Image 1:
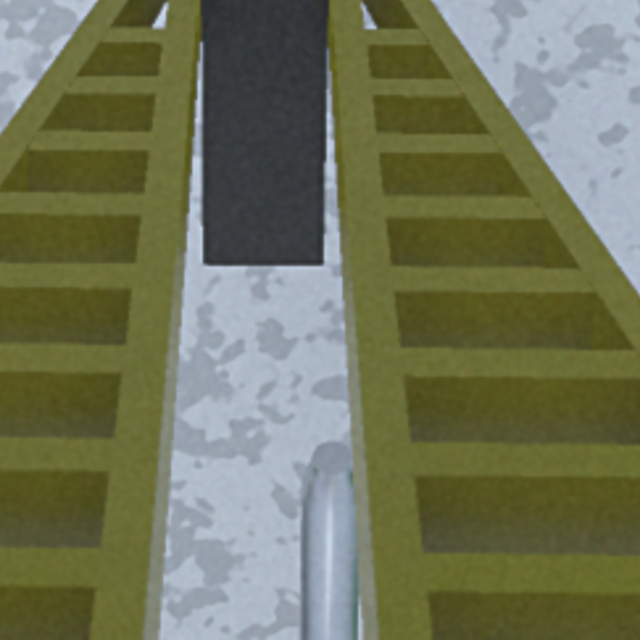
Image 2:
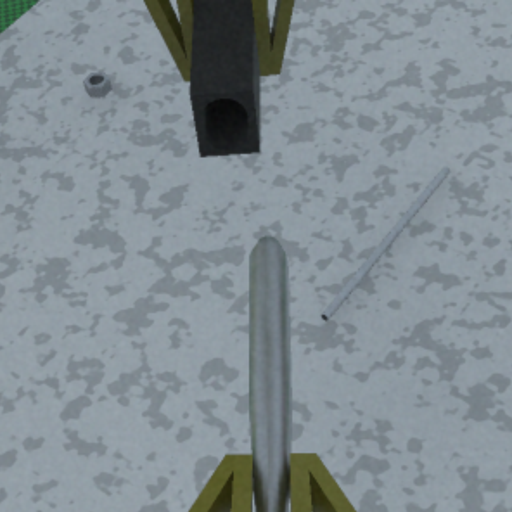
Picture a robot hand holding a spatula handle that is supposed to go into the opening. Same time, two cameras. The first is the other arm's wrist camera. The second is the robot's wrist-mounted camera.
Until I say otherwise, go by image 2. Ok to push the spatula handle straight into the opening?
No. Roll the spatula handle 3 deg clockwise, as seen from its rear end. Shift the spatula handle 0.008 m left and 0.003 m closer to the camera. Then slide it straight in.
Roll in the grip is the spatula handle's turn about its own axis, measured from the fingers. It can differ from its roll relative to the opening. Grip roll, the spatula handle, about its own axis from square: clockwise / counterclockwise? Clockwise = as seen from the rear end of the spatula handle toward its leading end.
counterclockwise
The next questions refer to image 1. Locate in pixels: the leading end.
(332, 457)
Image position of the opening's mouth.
(263, 231)
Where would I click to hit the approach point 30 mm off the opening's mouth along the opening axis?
(261, 488)
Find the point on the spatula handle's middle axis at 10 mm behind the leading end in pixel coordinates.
(330, 536)
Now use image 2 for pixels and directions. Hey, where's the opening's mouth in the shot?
(225, 124)
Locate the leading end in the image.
(269, 248)
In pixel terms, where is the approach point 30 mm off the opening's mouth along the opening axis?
(223, 239)
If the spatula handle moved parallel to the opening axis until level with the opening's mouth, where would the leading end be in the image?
(267, 139)
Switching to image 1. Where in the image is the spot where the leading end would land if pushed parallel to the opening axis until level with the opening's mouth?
(337, 213)
